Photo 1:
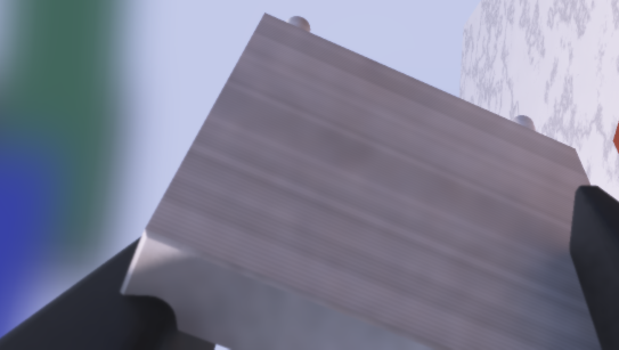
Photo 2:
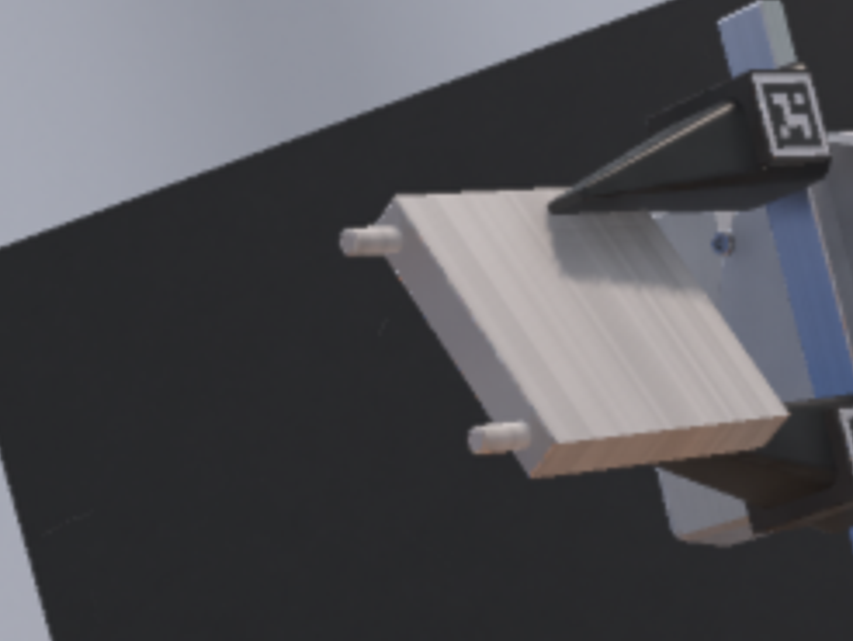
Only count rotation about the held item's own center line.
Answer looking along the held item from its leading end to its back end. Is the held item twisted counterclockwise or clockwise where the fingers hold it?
counterclockwise

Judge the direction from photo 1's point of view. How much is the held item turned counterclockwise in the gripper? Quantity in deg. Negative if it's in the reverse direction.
-25

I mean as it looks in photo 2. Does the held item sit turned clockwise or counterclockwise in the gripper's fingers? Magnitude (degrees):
counterclockwise, 25°

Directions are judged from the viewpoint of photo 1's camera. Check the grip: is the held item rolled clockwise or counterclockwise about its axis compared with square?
clockwise
